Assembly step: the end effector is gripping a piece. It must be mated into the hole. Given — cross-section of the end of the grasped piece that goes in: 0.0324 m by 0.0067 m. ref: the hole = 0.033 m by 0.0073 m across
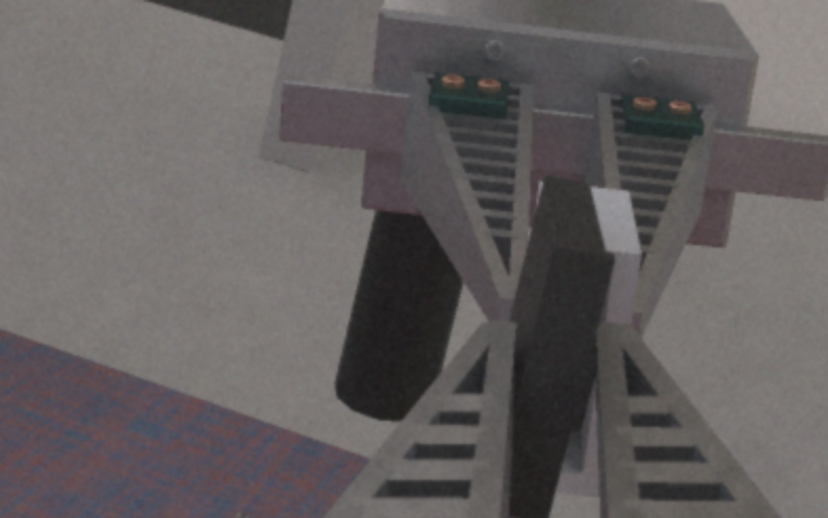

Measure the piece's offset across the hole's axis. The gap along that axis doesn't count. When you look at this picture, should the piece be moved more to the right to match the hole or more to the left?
right

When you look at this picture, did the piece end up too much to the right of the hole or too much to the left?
left

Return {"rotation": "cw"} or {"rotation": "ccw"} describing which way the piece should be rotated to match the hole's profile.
{"rotation": "ccw"}

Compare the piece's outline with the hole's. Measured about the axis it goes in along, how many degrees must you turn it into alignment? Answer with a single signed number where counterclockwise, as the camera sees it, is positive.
+6.4 degrees

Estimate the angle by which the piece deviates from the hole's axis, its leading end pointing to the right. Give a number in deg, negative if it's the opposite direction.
-1.9

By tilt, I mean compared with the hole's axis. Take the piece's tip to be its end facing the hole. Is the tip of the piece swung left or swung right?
It's swung left.

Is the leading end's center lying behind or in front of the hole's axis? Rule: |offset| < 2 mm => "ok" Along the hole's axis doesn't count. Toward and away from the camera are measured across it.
in front

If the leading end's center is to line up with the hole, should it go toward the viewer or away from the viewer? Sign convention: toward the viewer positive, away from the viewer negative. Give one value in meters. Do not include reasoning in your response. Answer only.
-0.0167

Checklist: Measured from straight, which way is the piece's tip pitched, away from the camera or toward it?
The tip is pitched 3.7° away from the camera.

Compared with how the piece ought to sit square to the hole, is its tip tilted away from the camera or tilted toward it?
Away from the camera

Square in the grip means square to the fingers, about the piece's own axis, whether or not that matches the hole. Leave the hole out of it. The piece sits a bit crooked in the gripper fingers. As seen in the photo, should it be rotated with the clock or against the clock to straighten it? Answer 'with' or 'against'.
against

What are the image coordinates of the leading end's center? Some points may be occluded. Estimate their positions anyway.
(541, 286)

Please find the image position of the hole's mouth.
(573, 374)

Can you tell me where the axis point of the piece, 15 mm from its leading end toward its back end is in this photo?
(545, 334)

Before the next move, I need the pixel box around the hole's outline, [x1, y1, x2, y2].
[535, 269, 612, 474]

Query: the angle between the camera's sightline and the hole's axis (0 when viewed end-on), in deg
31.0 degrees

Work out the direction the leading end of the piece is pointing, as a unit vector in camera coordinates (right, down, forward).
[-0.05, -0.16, 0.99]

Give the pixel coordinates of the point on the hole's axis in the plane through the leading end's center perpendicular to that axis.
(574, 392)

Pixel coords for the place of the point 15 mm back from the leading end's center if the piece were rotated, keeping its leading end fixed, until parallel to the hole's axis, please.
(542, 341)
